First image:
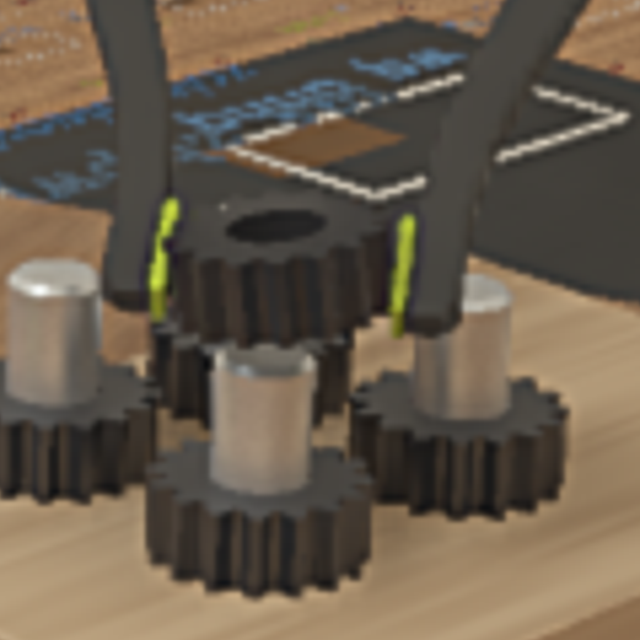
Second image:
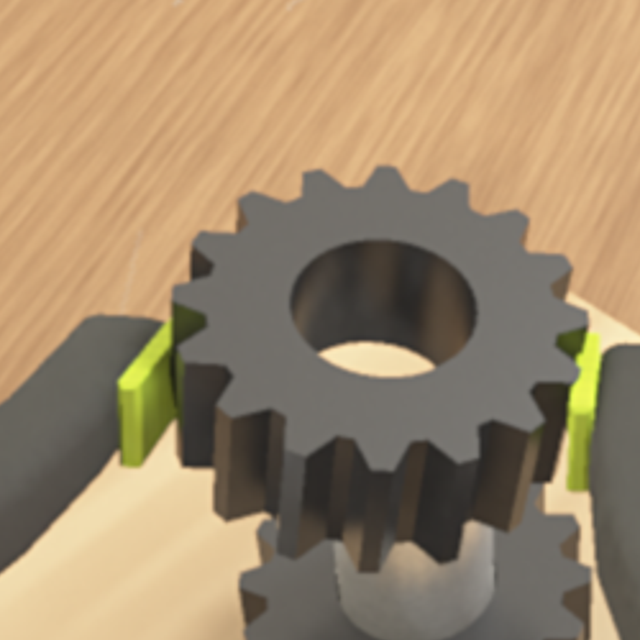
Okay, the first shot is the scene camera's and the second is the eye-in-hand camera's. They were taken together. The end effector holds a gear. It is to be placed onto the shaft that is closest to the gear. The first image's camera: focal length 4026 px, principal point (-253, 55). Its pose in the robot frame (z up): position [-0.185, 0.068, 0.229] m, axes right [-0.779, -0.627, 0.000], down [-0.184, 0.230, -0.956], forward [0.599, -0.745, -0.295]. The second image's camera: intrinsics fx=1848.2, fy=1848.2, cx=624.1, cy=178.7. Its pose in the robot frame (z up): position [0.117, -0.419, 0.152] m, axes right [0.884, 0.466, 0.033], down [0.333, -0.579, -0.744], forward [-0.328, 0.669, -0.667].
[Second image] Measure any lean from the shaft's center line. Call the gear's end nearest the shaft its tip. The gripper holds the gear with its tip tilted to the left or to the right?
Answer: The tip is tilted to the left.

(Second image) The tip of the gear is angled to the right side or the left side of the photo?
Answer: It is angled to the left side.

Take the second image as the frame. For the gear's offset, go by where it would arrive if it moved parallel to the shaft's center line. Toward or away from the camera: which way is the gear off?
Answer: Toward the camera

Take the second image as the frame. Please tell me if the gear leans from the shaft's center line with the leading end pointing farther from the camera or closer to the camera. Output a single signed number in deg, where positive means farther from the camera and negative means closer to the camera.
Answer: 1

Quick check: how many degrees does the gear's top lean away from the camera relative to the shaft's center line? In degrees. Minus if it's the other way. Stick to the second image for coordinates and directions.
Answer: -1

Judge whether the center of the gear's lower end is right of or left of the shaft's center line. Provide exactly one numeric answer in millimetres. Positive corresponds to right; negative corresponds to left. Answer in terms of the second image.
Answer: -2.5
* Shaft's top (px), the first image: (264, 353)
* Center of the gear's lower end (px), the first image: (285, 309)
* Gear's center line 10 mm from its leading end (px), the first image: (276, 235)
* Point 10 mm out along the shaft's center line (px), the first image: (267, 279)
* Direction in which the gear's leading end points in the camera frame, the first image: [0.14, 0.95, 0.26]
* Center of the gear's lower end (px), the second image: (371, 409)
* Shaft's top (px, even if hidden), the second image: (407, 446)
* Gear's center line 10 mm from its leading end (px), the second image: (383, 316)
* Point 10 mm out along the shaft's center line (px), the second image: (401, 357)
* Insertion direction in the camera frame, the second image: [-0.03, 0.74, 0.67]
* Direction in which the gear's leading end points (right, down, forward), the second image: [-0.17, 0.73, 0.66]
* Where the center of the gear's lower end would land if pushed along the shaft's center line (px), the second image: (375, 459)
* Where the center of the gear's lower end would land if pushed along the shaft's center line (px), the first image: (283, 351)

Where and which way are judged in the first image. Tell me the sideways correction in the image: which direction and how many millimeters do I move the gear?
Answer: Left, 2.3 mm

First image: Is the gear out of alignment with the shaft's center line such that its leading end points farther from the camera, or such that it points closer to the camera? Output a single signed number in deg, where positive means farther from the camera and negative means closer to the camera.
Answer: -1

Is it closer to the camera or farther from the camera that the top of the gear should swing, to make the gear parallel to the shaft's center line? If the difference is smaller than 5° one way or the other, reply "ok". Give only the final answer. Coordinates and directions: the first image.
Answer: ok
